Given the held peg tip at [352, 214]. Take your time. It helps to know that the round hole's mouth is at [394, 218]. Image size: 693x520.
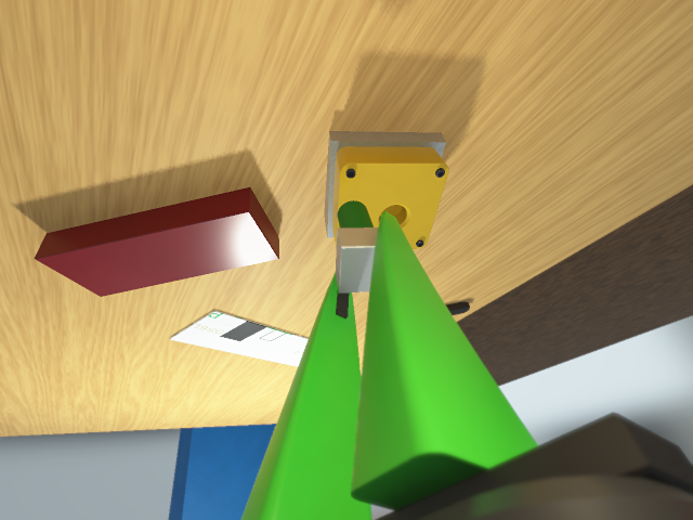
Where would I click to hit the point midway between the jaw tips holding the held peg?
[364, 243]
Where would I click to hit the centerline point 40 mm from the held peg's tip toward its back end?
[366, 261]
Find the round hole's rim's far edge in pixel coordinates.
[397, 227]
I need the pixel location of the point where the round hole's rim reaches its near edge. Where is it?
[391, 207]
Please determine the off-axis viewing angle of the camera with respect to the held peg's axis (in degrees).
30°
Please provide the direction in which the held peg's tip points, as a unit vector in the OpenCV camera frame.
[-0.14, -0.59, 0.79]
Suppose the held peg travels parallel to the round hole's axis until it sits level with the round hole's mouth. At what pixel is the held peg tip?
[347, 194]
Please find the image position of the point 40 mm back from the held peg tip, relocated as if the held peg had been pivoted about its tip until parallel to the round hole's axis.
[367, 270]
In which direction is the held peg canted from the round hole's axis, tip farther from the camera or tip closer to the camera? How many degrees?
Farther, 7°
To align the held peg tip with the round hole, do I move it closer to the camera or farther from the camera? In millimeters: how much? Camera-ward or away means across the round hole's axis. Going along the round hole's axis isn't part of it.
Farther, 27.4 mm
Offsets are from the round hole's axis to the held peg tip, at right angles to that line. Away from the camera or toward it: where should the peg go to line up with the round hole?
Away from it
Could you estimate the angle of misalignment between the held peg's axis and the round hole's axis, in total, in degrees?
7°
